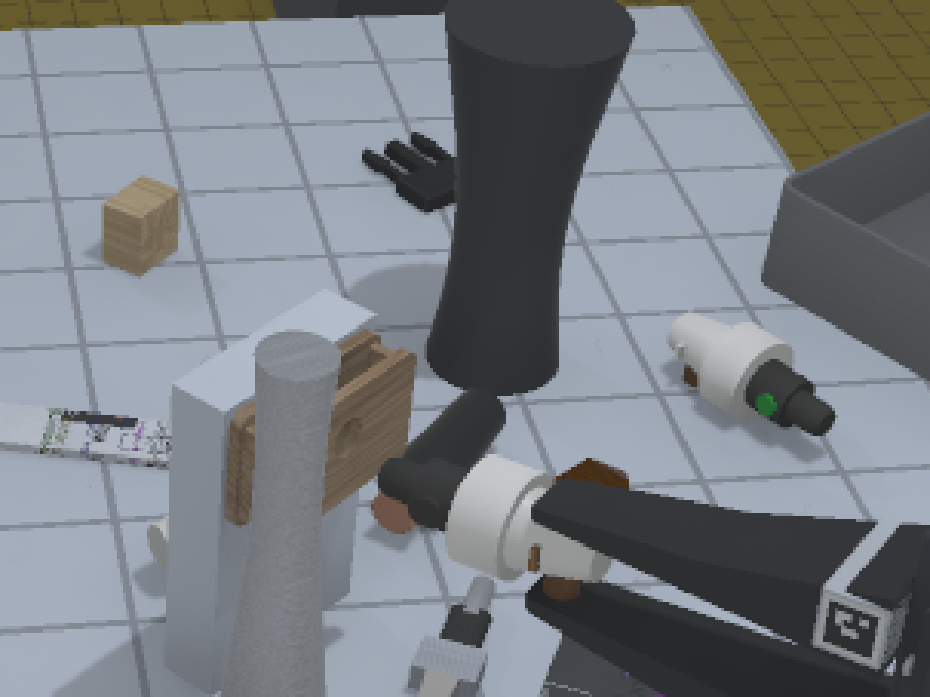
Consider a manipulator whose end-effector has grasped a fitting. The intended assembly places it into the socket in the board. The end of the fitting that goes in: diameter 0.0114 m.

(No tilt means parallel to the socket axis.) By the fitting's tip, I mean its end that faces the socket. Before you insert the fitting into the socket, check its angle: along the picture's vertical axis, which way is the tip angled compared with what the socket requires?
Down

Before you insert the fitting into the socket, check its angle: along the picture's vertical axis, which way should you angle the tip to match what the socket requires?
Up

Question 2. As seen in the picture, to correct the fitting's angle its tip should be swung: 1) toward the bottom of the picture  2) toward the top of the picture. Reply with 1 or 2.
2

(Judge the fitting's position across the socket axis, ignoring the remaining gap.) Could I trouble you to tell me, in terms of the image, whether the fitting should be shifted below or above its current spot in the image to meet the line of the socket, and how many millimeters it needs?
Above, 4 mm

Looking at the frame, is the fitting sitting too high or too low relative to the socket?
Too low

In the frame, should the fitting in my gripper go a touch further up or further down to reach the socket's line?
up
